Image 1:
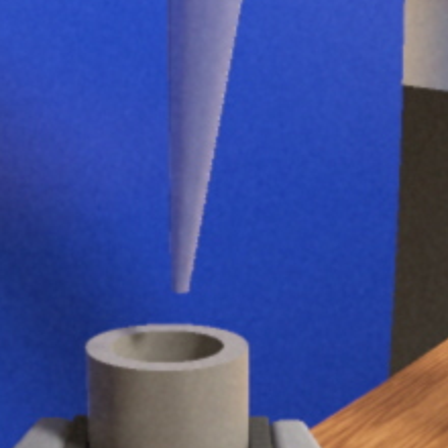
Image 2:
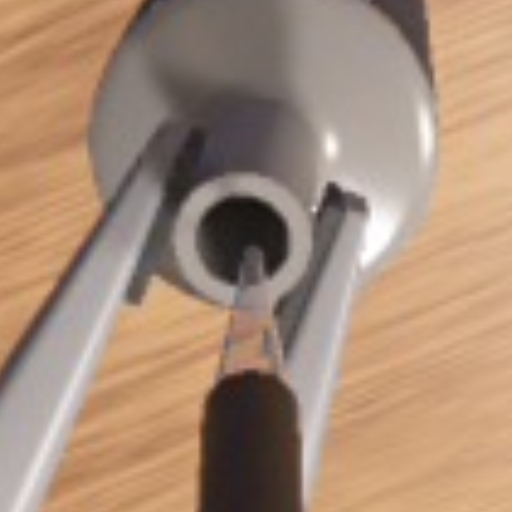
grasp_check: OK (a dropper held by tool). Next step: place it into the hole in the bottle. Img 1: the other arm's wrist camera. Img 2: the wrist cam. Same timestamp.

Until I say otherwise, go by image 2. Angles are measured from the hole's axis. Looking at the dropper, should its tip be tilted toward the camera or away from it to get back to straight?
away

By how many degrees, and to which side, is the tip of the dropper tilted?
4.4° to the left

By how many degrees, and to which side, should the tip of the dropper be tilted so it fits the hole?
4.4° to the right

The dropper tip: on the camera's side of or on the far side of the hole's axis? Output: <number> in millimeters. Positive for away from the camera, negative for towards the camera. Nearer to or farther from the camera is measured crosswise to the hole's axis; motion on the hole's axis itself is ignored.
-0.6
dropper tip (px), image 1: [179, 290]
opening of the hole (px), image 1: [166, 345]
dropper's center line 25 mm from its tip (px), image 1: [198, 61]
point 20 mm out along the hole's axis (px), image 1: [164, 164]
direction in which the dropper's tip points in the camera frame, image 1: [-0.09, 1.00, 0.01]
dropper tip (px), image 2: [252, 253]
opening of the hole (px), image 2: [242, 240]
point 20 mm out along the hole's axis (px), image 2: [231, 292]
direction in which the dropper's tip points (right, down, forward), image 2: [0.00, -0.38, 0.93]
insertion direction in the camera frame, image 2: [0.06, -0.27, 0.96]
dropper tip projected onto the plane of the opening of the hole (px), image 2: [255, 238]
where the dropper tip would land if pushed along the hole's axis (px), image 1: [180, 343]
